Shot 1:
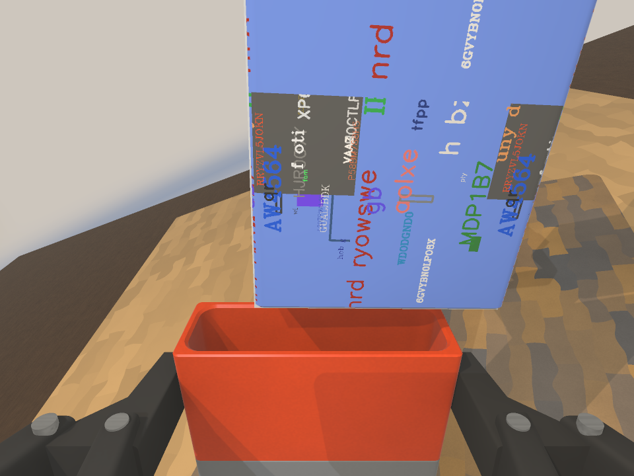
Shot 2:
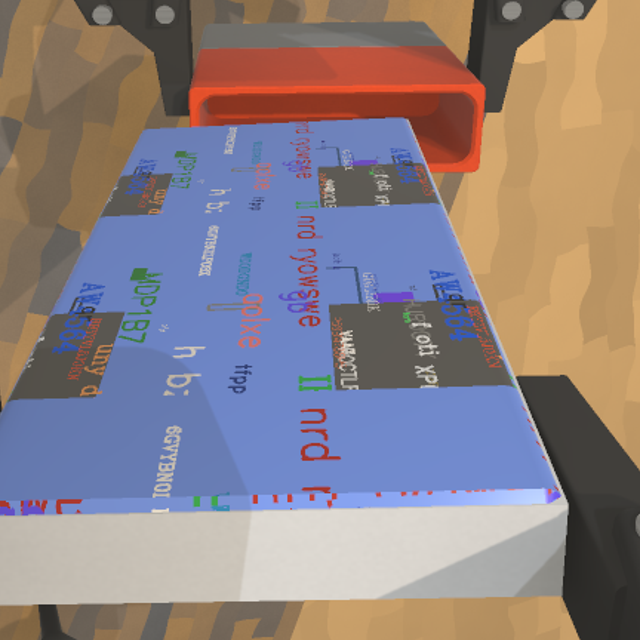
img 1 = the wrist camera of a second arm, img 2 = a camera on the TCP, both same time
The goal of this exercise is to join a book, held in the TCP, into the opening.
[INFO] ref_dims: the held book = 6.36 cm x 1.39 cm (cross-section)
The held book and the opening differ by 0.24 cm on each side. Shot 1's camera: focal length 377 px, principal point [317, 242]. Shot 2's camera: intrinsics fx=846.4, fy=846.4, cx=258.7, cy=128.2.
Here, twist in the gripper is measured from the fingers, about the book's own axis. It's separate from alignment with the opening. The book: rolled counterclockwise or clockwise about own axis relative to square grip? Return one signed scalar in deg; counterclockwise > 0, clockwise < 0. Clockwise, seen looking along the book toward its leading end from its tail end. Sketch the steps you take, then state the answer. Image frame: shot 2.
Across its leading end, its midline runs from [145, 154] to [406, 143]
Square in the fingers, that would run from [144, 148] to [406, 149]
So it's rolled about 3° counterclockwise
So: 3
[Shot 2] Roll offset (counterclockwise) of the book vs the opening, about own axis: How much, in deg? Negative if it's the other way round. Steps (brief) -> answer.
Across its leading end, its midline runs from [145, 154] to [406, 143]
Matched to the opening, that would run from [144, 148] to [406, 149]
So it's rolled about 3° counterclockwise
So: 3
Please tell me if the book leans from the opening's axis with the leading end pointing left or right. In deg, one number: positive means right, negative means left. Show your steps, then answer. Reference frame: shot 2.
Leading end at [274, 149]
50 mm back along its center line: [269, 244]
If it were straight, that would be at [282, 244]
The difference has a component of 11.9 px left
At about 5.43 px/mm, that's 11.9 / 5.43 = 2.2 mm
Its tail end leans asin(2.2 / 50) = 3° that way, so its leading end points right
So: 3
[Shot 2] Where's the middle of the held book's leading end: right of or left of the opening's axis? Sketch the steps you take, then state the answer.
Leading end at [274, 149], opening at [336, 131]
Gap along the axis ≈ 9.2 mm
Pushed straight in, it lands at [273, 136]
Its miss has a component of 62.8 px left
Scale that way ≈ 4.01 px/mm
Offset = 62.8 / 4.01 = 15.7 mm
So: left
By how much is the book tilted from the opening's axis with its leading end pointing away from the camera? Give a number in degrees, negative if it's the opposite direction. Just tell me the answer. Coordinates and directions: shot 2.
1
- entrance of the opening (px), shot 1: [317, 325]
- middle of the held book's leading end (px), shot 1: [376, 295]
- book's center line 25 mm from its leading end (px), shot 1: [388, 207]
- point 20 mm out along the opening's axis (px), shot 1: [317, 262]
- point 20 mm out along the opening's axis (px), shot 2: [345, 160]
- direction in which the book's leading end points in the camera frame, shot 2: [0.03, -0.33, 0.94]
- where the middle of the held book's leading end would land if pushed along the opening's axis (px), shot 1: [373, 323]
